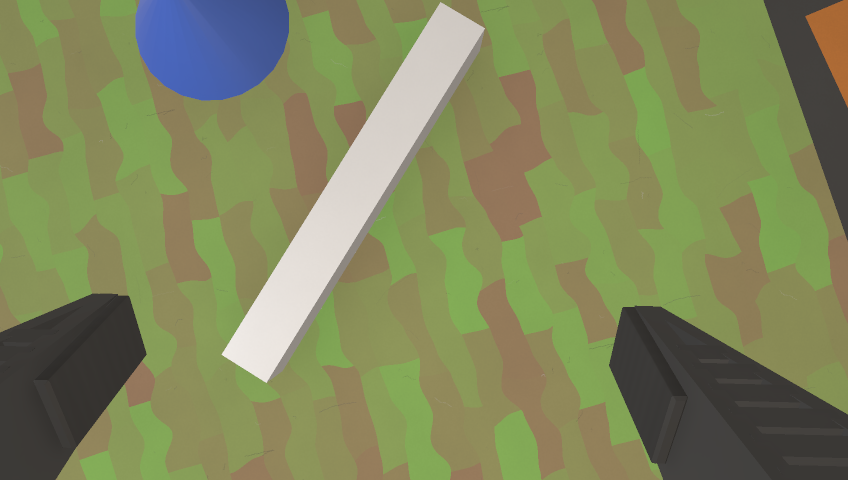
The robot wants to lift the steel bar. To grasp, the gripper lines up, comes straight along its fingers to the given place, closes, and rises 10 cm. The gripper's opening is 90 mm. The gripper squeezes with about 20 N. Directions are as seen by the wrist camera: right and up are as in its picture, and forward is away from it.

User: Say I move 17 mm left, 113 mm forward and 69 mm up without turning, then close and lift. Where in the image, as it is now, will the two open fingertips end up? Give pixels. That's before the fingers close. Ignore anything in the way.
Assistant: (250, 111) and (470, 115)

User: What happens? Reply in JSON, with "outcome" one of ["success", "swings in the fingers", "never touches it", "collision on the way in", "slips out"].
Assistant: {"outcome": "slips out"}

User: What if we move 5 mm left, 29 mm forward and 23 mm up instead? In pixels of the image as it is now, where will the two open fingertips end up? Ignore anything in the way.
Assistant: (182, 213) and (549, 221)

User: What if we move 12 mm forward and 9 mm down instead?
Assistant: (171, 358) and (593, 369)

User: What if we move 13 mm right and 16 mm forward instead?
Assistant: (236, 313) and (645, 322)

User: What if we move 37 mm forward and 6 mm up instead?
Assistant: (217, 280) and (562, 288)

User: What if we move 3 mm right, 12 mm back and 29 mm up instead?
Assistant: (118, 160) and (661, 170)

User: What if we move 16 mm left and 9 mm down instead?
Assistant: (57, 373) and (531, 385)

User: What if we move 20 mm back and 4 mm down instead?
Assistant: (67, 374) and (663, 389)

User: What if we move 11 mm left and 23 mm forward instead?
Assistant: (146, 308) and (531, 317)
